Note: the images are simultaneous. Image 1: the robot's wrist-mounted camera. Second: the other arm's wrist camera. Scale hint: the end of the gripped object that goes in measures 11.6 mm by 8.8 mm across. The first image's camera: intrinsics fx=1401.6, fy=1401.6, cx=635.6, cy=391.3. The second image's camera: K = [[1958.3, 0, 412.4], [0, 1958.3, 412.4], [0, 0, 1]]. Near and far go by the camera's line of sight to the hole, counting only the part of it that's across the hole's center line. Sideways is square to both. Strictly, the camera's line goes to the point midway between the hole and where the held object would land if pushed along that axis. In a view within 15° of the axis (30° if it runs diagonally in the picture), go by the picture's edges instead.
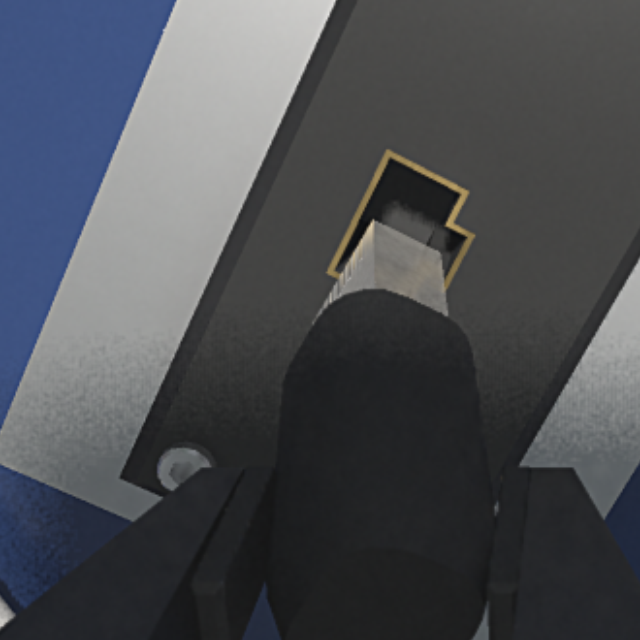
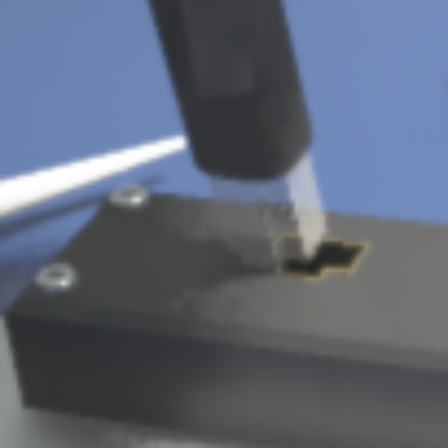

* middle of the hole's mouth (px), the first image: [397, 232]
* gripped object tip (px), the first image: [375, 287]
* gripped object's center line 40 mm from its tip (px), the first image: [383, 566]
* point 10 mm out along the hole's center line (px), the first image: [381, 271]
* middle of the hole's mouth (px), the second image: [315, 253]
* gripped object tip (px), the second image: [277, 241]
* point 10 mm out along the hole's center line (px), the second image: [308, 186]
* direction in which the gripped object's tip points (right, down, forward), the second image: [0.15, 0.71, 0.69]
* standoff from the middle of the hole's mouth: 1.5 mm
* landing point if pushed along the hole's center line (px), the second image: [279, 251]
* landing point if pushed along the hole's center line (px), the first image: [378, 281]
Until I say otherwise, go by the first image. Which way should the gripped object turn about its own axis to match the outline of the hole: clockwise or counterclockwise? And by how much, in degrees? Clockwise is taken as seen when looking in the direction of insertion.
counterclockwise, 3°
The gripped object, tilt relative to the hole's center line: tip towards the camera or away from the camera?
towards
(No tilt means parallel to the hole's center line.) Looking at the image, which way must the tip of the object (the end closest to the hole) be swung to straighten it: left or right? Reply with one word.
right
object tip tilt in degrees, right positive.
-10
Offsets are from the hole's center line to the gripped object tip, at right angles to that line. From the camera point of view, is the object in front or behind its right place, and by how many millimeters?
Behind, 5.0 mm
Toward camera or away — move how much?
5.0 mm toward the camera.
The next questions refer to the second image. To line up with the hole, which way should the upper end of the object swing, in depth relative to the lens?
Away from the lens
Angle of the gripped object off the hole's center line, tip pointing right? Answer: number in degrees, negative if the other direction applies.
6
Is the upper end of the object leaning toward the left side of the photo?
Yes
